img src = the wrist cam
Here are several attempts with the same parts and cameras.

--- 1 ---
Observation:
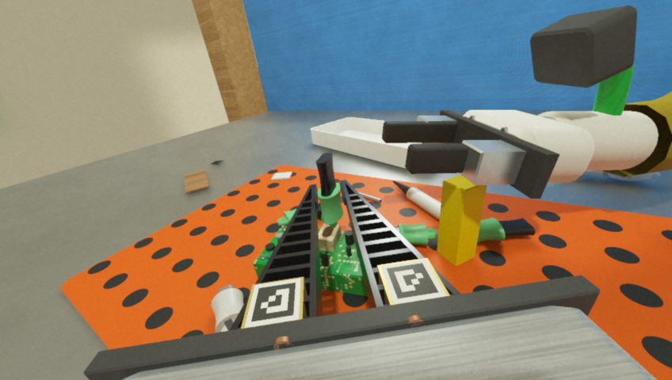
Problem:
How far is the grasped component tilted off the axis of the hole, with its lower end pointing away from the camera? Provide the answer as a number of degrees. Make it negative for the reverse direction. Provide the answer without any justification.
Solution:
1
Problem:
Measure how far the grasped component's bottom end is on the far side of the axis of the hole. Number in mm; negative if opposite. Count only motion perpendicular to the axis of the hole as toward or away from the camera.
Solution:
-1.7
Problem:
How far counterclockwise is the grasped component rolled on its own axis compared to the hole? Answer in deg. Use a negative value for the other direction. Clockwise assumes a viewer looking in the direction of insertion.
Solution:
-1
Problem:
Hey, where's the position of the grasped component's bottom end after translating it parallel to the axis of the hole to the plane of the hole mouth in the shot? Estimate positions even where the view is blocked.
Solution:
[335, 231]

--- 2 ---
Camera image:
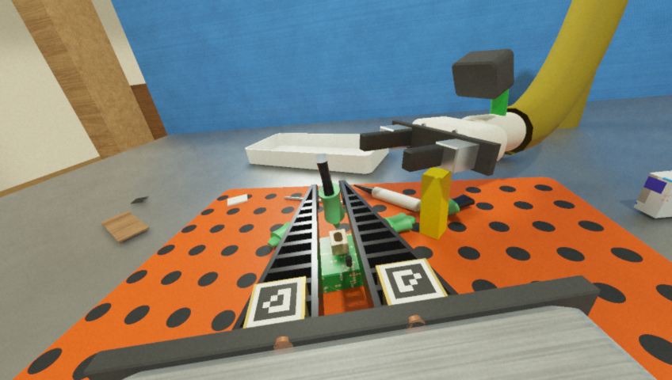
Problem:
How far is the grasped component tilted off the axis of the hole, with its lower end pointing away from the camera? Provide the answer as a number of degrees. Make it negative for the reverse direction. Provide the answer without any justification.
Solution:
0
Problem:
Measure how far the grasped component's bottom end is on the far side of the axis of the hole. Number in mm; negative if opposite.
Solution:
-13.6
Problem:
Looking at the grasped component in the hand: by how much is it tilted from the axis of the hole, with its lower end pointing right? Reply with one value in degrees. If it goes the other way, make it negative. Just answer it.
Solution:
4
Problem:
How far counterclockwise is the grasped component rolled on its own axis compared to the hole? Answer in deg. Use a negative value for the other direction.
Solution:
-2
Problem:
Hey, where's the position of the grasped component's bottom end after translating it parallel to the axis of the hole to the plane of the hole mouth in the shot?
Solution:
[340, 248]

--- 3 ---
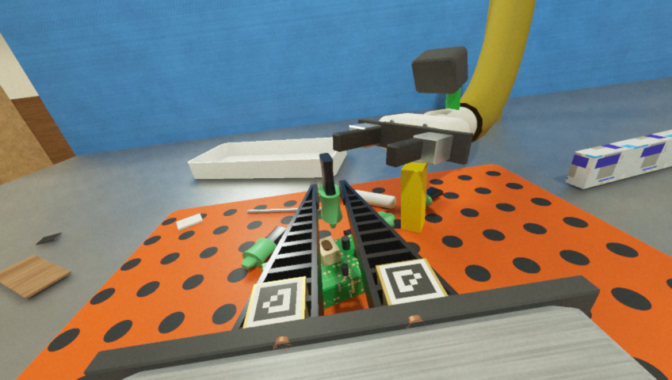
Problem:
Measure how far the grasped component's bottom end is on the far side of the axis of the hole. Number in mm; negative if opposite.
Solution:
1.5
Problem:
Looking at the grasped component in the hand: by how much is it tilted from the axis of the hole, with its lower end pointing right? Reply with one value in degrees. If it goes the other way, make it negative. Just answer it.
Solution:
-2
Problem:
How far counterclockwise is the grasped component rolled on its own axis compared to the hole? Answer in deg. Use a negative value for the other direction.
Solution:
-8
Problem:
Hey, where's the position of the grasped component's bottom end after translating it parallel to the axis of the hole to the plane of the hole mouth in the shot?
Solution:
[335, 242]

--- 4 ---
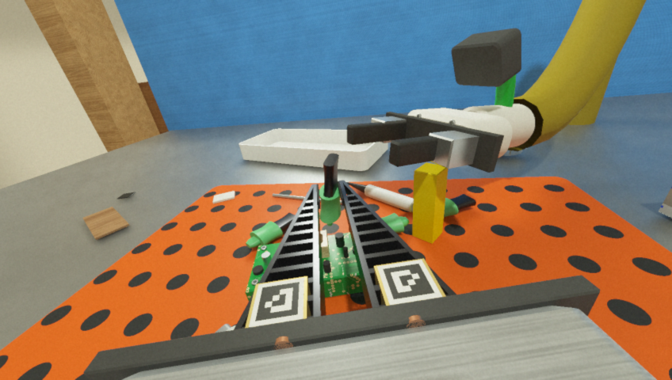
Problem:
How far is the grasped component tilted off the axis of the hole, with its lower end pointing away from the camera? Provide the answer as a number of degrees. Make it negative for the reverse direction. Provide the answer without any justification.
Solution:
8
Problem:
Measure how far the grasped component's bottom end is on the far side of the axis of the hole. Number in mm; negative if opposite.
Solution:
5.6
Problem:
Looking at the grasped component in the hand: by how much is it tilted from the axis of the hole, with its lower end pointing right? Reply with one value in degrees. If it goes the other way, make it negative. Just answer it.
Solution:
-7
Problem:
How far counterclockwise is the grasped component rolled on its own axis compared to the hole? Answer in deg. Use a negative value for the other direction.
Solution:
-20
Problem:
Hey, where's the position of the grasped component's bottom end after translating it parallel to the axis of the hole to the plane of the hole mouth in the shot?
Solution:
[331, 231]

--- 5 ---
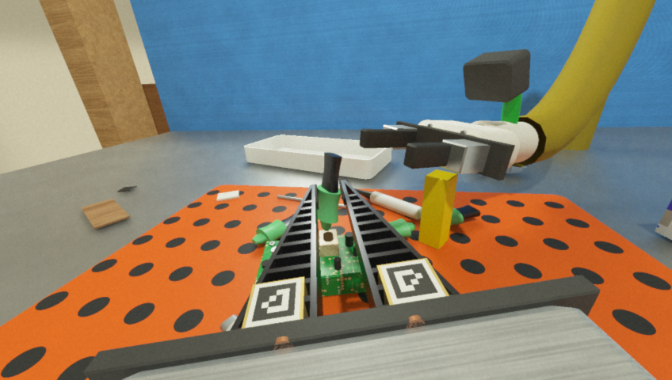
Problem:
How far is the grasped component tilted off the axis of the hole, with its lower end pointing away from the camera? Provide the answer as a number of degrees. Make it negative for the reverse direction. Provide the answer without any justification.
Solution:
-7
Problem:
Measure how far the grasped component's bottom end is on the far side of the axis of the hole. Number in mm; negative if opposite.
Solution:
-3.9
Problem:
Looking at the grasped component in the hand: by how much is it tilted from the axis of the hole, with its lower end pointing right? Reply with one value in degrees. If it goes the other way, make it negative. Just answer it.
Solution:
-10
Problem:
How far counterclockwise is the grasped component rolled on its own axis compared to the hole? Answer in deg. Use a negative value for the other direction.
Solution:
21
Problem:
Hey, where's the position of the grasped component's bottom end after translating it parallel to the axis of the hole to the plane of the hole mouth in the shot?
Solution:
[326, 240]

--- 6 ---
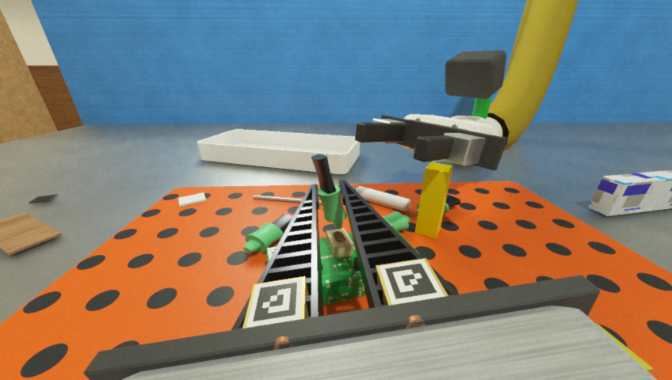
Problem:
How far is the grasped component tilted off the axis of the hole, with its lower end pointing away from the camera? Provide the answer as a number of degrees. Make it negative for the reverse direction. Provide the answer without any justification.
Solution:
-4
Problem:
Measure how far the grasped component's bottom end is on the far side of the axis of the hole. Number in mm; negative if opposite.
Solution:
6.8
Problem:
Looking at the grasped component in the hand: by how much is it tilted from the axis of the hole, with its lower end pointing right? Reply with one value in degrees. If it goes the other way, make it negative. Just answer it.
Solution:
14
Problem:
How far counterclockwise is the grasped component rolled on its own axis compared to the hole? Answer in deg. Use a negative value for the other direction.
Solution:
7
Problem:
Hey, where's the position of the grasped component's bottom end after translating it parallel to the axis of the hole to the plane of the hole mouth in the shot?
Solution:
[338, 230]
